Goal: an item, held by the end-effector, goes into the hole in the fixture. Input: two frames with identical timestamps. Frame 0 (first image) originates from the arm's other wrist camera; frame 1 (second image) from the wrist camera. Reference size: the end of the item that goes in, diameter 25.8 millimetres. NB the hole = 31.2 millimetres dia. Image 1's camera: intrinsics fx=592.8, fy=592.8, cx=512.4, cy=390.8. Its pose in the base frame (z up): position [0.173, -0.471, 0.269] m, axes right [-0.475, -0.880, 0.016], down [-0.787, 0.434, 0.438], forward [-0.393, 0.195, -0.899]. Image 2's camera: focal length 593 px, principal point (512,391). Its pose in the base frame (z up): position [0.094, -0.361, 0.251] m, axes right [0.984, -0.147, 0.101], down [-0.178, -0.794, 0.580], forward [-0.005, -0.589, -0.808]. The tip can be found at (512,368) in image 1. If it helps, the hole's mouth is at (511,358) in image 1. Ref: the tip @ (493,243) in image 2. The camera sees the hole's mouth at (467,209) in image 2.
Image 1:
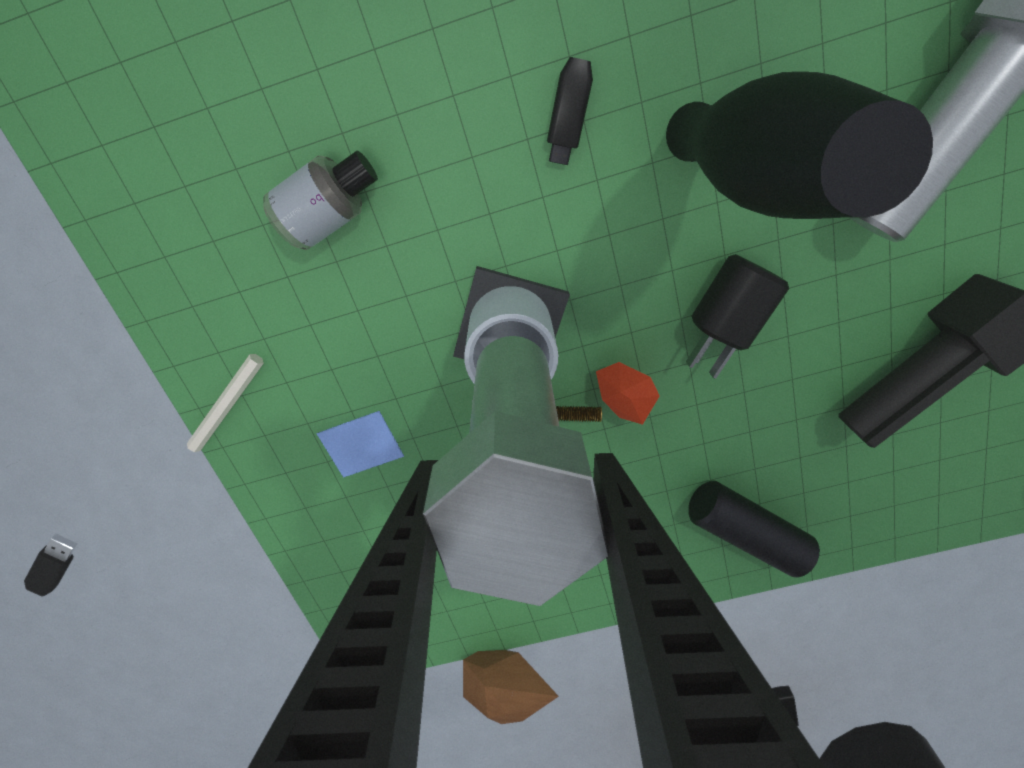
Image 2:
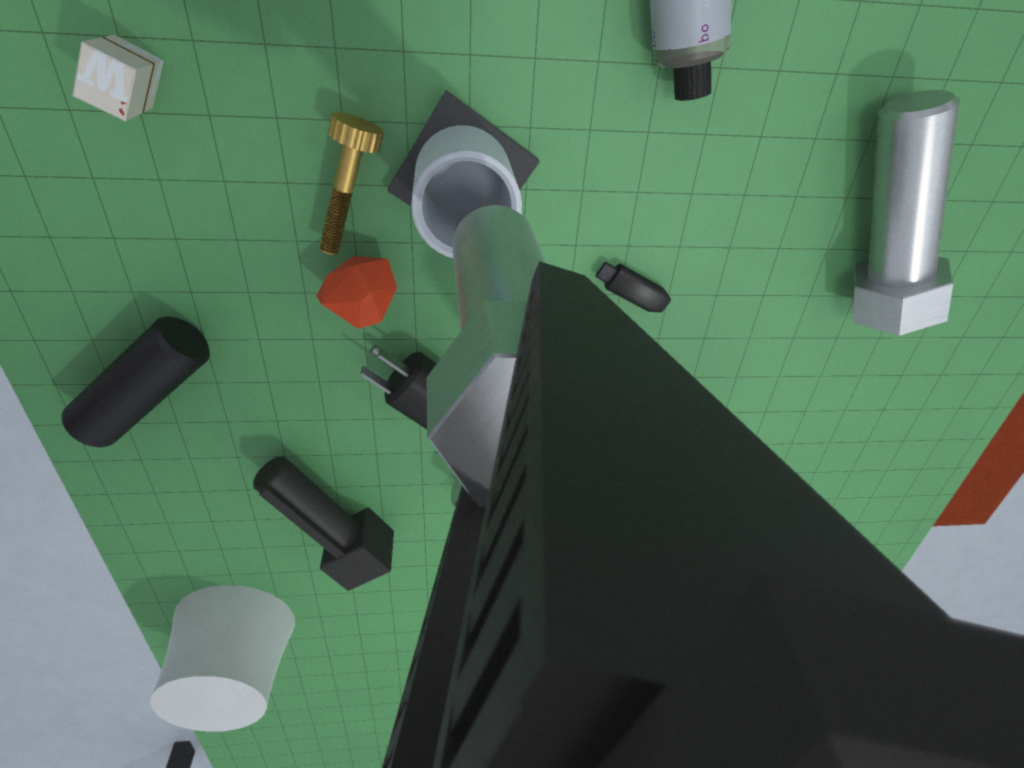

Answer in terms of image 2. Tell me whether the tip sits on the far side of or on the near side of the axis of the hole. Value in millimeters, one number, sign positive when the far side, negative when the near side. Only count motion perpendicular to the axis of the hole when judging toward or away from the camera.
3.3
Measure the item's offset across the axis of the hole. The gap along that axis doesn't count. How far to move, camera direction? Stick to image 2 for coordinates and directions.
3.3 mm toward the camera.
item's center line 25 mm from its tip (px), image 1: (513,397)
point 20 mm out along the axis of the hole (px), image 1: (512,379)
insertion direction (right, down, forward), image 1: [-0.02, -0.44, 0.90]
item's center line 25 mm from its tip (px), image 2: (501,278)
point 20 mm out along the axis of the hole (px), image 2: (469,229)
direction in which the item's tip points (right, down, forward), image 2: [-0.12, -0.58, 0.80]
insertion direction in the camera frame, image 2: [-0.10, -0.58, 0.81]
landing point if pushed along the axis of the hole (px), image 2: (487,215)
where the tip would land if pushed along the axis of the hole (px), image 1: (511,341)
